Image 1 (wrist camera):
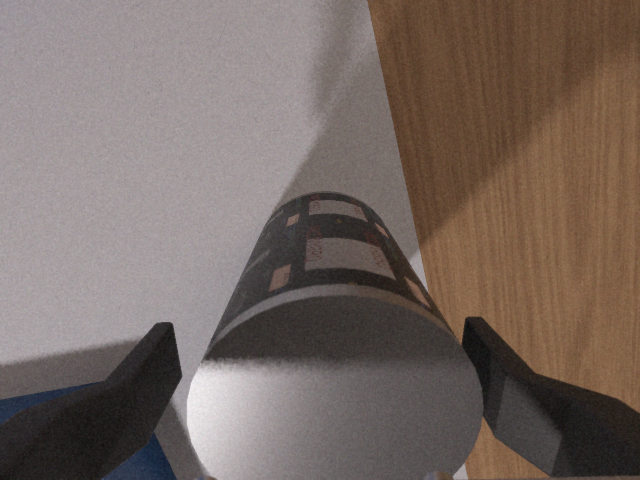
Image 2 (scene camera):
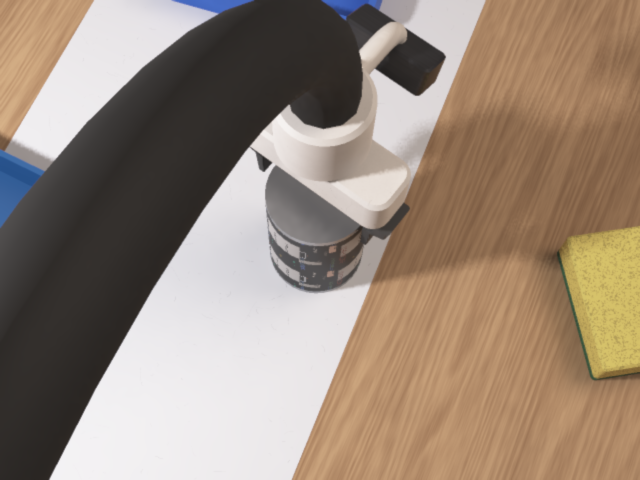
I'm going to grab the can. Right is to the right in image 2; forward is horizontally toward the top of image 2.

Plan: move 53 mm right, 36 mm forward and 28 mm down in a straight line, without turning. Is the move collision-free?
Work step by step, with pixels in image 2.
Path of the gripper's tip: [319, 196] to [389, 168]
Height above the table: 88 mm to 60 mm
Nothing is in the way.
Answer: Yes
